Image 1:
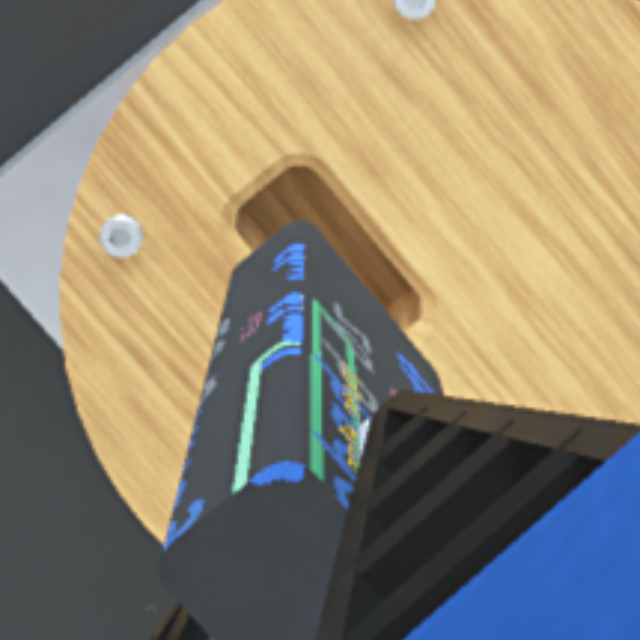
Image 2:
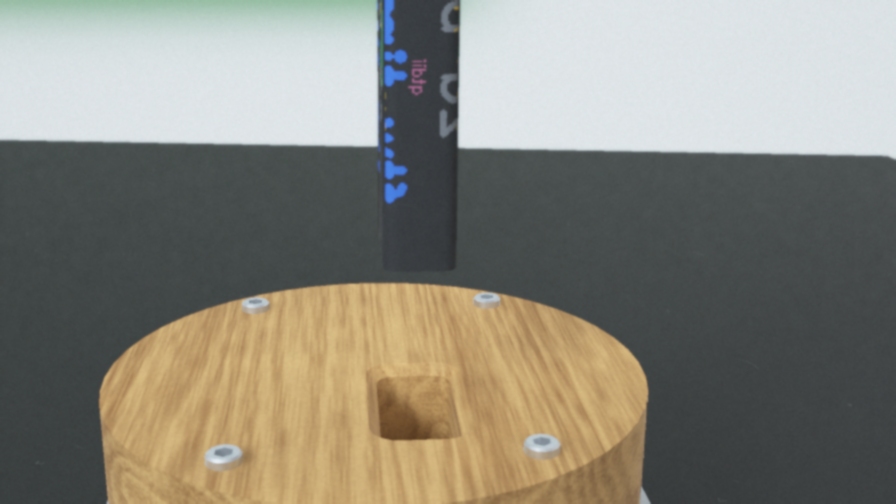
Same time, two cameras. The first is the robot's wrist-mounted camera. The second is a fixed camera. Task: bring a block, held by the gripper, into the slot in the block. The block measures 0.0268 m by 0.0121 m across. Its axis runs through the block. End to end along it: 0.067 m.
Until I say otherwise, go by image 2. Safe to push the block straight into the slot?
Yes. It's lined up and straight, so guide it straight in.

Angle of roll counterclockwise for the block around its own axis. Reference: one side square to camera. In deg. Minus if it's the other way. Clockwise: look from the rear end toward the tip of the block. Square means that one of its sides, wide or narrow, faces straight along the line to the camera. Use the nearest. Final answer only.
4

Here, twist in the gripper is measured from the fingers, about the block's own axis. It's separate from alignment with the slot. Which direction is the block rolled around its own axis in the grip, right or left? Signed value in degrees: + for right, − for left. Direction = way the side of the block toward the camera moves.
-5

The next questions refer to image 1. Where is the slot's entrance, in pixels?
[329, 268]

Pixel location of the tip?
[335, 330]

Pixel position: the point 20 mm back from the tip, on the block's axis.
[339, 392]

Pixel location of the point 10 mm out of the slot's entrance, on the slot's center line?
[330, 288]

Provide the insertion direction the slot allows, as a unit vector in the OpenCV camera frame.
[0.00, -0.17, 0.99]

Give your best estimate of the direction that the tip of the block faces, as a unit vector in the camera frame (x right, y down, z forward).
[0.00, -0.17, 0.99]

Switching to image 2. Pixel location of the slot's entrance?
[417, 398]

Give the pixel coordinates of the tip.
[415, 247]

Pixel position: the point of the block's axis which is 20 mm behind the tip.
[415, 133]

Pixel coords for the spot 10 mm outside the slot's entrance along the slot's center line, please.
[417, 347]

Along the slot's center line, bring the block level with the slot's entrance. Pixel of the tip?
[414, 398]

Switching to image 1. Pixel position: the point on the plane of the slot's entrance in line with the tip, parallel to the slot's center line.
[331, 266]
